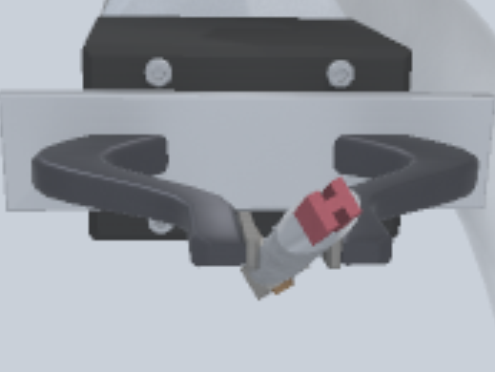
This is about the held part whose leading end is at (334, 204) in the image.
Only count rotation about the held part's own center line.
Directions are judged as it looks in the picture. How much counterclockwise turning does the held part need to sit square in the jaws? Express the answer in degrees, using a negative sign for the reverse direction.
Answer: -30

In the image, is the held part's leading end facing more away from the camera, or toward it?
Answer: toward
